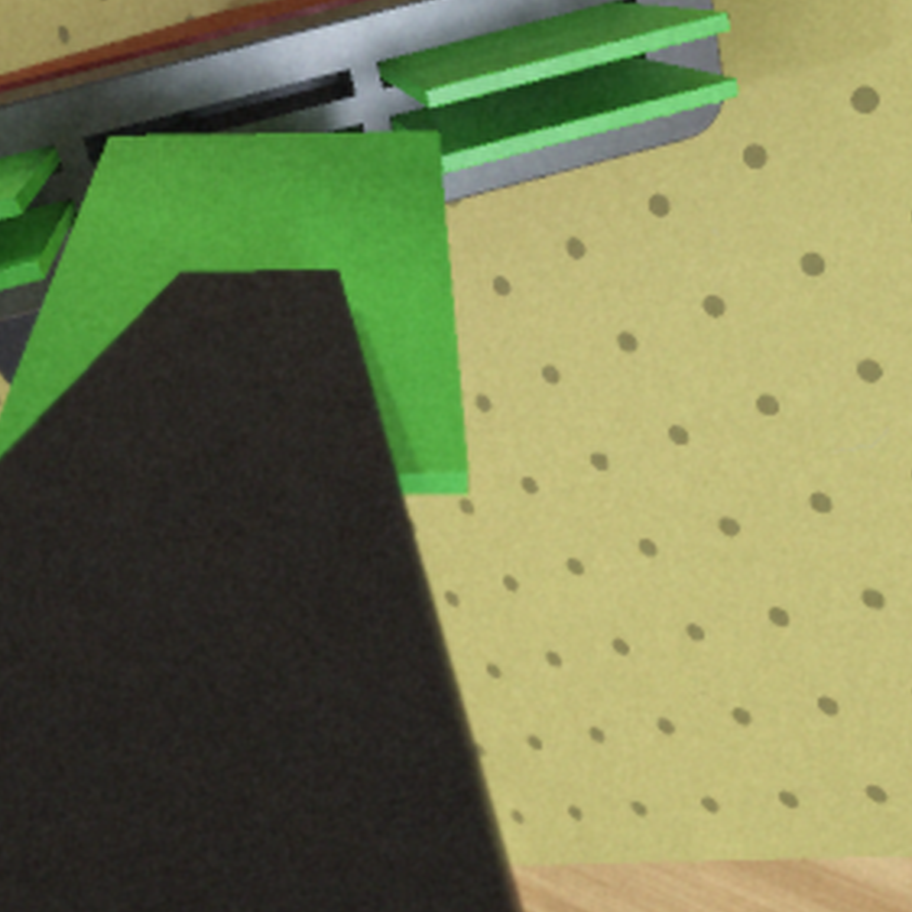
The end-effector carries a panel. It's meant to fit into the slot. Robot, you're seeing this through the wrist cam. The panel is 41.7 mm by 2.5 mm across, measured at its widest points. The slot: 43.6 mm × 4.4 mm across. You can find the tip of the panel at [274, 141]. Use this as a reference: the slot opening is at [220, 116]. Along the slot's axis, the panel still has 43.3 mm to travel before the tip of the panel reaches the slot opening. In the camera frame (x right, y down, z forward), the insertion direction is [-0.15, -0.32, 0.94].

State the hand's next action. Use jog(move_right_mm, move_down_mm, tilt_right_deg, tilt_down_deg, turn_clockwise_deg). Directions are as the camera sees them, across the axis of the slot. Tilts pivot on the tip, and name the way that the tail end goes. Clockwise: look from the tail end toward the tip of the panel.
jog(-6.3, 1.5, 7, -18, -11)
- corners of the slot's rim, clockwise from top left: [82, 137], [349, 68], [356, 96], [90, 164]
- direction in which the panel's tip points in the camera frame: [-0.02, -0.60, 0.80]
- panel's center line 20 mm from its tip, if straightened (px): [284, 165]
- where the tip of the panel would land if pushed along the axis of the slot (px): [260, 106]
